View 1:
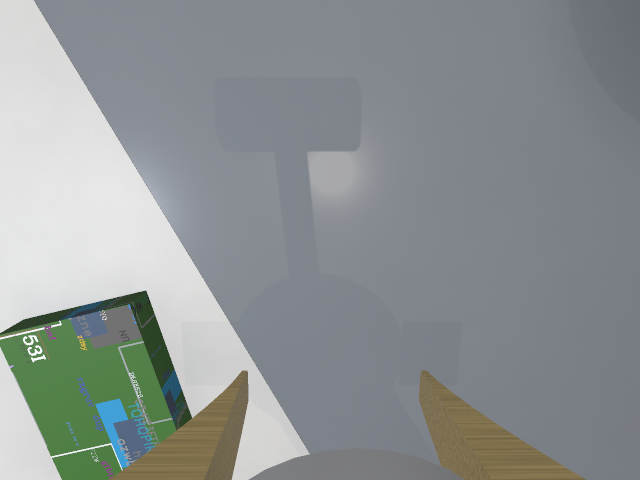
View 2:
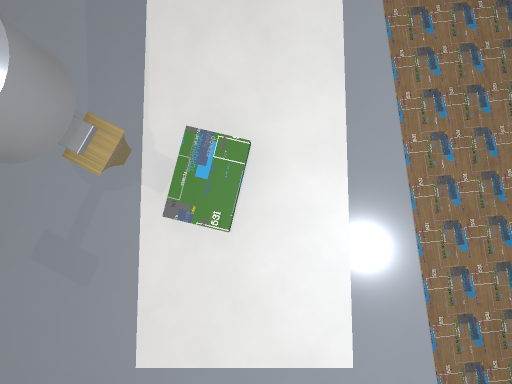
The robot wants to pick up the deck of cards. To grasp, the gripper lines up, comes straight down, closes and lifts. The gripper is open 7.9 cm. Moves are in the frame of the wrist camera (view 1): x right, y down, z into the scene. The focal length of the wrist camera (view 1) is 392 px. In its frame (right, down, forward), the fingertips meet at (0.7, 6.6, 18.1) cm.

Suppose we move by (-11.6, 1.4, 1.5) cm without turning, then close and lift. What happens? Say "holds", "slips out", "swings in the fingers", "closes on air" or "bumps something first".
holds

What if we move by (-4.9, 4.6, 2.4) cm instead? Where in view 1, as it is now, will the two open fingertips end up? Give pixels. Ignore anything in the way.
(161, 456) and (313, 455)

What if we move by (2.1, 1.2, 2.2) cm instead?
(296, 392) and (448, 392)

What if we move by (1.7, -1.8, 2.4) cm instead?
(289, 332) and (440, 332)
